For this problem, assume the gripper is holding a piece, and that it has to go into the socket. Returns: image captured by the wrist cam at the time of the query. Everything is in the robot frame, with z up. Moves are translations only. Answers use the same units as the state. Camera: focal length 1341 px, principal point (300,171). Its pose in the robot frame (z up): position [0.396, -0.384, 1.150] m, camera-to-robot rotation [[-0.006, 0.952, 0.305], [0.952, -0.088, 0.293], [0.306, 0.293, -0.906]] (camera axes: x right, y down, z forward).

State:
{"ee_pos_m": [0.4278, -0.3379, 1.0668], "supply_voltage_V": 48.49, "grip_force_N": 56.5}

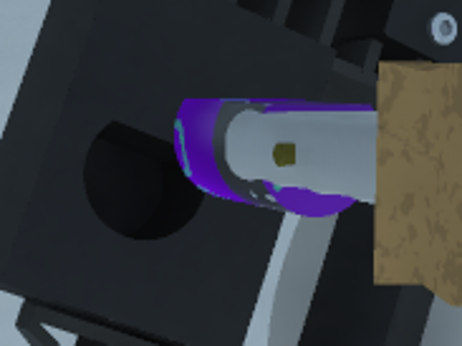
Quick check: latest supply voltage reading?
48.49 V
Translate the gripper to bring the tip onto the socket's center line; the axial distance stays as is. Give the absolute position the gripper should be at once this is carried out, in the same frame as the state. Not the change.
[0.4310, -0.3411, 1.0683]
